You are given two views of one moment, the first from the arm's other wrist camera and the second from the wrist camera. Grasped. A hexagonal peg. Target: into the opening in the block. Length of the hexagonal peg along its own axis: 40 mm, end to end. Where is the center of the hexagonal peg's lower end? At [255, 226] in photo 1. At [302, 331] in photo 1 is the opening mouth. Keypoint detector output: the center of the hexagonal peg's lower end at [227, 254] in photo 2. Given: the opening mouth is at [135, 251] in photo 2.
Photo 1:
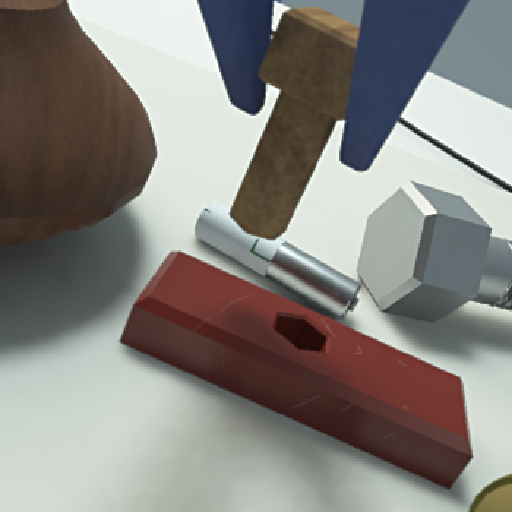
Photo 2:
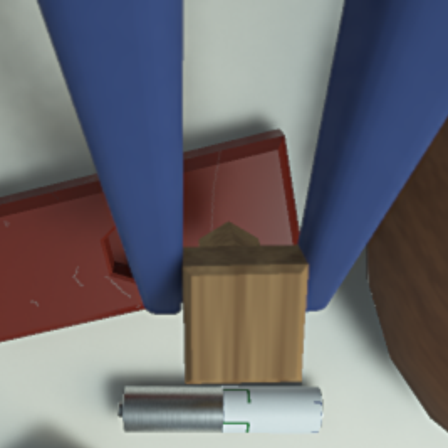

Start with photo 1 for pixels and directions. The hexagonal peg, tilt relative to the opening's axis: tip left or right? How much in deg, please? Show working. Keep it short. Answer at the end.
Tip at [255, 226]
30 mm back along its center line: [320, 81]
If it were straight, that would be at [320, 81]
The difference has a component of 0.1 px right
At about 5.71 px/mm, that's 0.1 / 5.71 = 0.0 mm
Its rear end leans asin(0.0 / 30) = 0° that way
Final answer: 0°
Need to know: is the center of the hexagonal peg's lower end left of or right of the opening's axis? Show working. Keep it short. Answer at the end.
Tip at [255, 226], opening at [302, 331]
Gap along the axis ≈ 16.8 mm
Pushed straight in, it lands at [224, 295]
Its miss has a component of 85.5 px left
Scale that way ≈ 4.89 px/mm
Offset = 85.5 / 4.89 = 17.5 mm
Final answer: Left
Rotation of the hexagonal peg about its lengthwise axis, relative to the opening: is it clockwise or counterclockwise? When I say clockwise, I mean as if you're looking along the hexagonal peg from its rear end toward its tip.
Clockwise
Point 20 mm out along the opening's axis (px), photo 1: [344, 250]
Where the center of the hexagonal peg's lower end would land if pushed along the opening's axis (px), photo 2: [222, 232]
